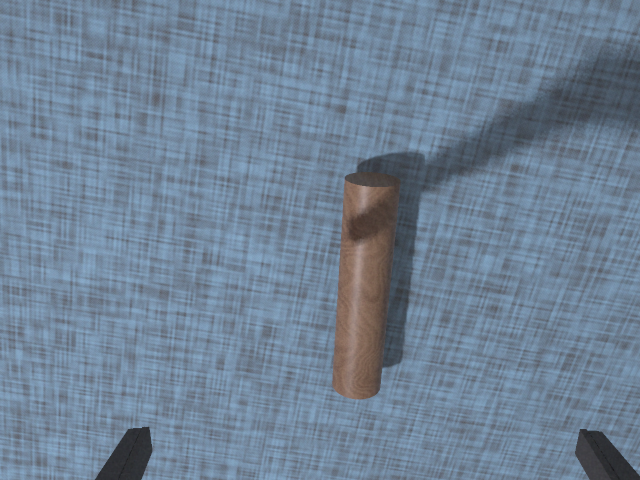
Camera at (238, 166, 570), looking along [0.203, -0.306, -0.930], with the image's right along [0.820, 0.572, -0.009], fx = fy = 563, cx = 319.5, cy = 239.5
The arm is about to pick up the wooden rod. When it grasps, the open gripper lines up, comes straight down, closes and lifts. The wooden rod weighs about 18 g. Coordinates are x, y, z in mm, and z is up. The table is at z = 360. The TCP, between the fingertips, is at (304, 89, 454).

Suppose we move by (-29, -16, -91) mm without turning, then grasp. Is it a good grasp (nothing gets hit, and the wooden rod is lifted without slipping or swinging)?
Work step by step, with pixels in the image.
Open fingertips: (133, 276) and (402, 277)
Their height above the table: 3 mm
Way in: clear.
The fingers overlap it by 17 mm from their tips.
Width at the pads: 20 mm
Once gripped, the pads press on it head-on.
Weight: about 18 g
Center of mass: (363, 289), 2 mm horizontally from the middle of where it's gripped
The pads can hold that.
Answer: Yes.
